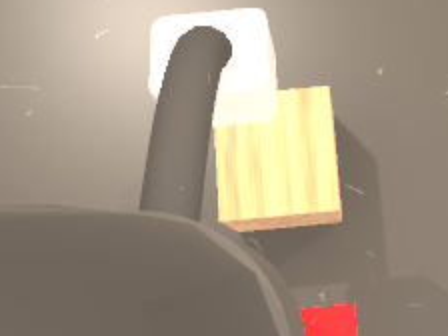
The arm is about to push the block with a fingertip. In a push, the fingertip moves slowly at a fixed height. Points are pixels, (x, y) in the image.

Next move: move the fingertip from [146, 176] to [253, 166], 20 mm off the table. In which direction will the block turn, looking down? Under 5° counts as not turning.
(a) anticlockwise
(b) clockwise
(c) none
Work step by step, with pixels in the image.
In the image, it goes mostly right.
The center of mass is at [281, 162].
The push's line passes through the center of mass.
Pushing right, through the center of mass, slides it with almost no turn.
Answer: c
